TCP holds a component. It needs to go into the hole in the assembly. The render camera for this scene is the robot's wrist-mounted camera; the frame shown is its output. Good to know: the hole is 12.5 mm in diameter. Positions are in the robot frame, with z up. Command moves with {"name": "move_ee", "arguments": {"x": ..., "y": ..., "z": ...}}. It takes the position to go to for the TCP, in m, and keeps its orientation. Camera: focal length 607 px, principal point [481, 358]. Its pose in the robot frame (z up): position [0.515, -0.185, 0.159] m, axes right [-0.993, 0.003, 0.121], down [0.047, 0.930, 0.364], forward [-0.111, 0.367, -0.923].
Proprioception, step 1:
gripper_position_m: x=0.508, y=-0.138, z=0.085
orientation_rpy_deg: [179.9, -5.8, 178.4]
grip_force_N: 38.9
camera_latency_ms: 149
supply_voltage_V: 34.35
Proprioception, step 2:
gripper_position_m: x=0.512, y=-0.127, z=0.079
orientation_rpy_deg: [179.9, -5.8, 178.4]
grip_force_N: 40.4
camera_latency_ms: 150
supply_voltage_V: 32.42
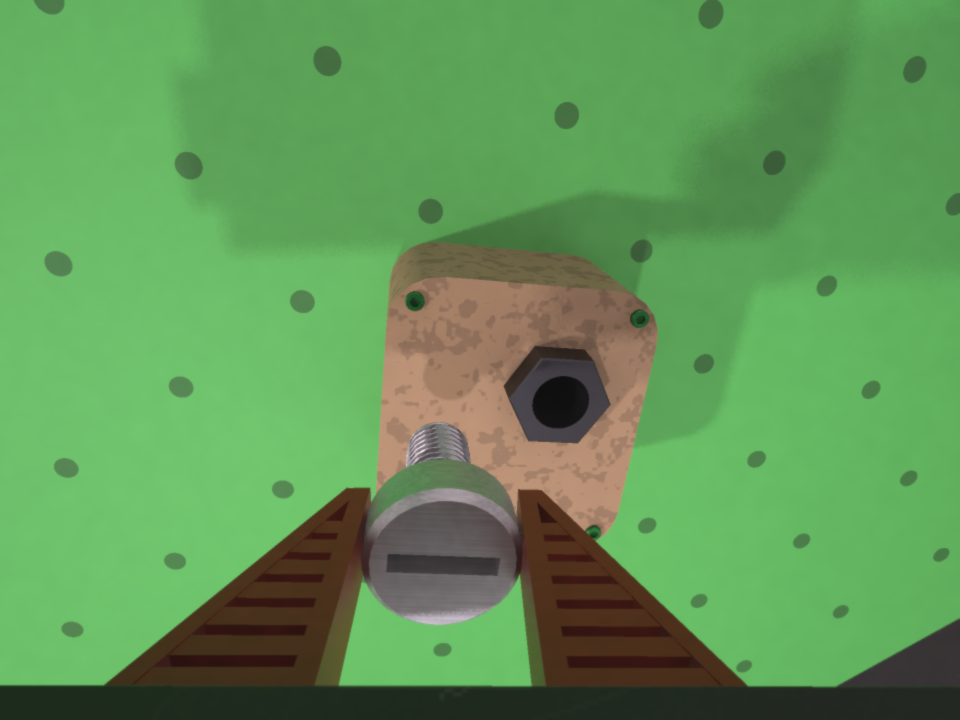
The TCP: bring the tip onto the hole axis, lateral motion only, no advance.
{"name": "move_ee", "arguments": {"x": 0.485, "y": -0.130, "z": 0.079}}

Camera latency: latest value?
150 ms

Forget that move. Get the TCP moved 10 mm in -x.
{"name": "move_ee", "arguments": {"x": 0.502, "y": -0.127, "z": 0.079}}
